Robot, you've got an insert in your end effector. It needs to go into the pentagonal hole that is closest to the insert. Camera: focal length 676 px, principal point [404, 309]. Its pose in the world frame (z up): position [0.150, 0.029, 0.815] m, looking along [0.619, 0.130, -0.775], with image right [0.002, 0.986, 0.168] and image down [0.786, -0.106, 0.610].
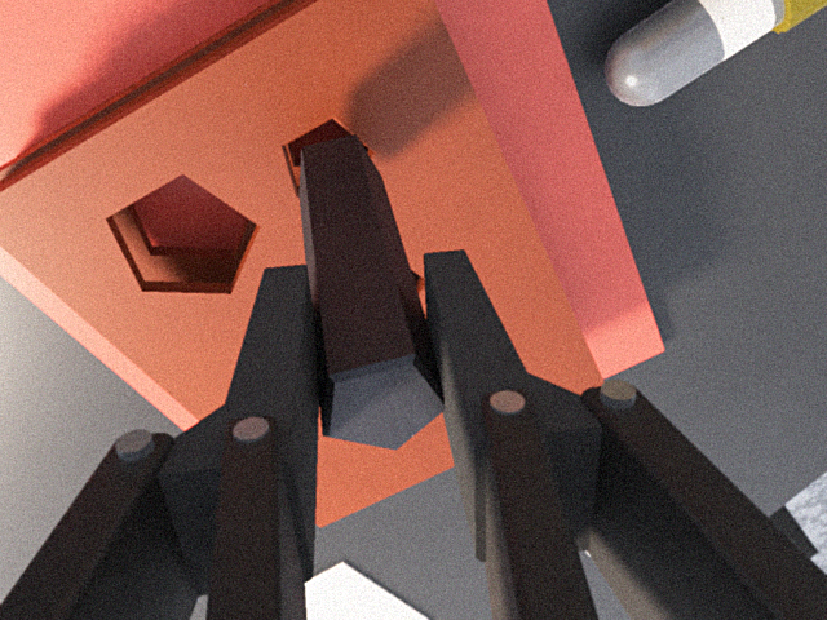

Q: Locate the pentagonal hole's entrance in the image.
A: [328, 163]

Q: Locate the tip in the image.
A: [337, 172]

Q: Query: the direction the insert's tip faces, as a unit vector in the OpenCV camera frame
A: [-0.17, -0.61, 0.77]

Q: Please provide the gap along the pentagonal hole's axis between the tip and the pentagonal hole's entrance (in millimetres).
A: 9.0

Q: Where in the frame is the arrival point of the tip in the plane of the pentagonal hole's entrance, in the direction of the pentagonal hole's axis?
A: [334, 158]

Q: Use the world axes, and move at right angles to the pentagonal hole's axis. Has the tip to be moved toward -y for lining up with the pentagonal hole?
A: yes

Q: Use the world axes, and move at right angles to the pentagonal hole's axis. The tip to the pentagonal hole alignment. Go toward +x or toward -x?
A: +x

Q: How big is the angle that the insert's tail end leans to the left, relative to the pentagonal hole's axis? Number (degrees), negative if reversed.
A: 0.0

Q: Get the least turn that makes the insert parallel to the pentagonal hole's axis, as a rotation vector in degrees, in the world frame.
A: [0, 0, 0]

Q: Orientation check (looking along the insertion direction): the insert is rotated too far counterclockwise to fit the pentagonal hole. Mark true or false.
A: False

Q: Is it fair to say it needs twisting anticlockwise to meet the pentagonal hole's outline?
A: Yes

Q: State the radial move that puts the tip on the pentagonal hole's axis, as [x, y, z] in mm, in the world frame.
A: [1.4, -1.9, 0.0]

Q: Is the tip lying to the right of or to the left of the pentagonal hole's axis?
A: right

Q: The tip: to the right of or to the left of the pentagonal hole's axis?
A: right

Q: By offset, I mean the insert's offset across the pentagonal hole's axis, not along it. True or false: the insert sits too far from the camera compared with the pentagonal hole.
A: False

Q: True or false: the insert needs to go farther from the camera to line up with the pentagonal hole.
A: True

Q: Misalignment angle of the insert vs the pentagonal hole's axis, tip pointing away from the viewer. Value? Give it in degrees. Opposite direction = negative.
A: 0.0

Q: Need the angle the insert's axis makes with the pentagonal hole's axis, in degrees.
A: 0.0
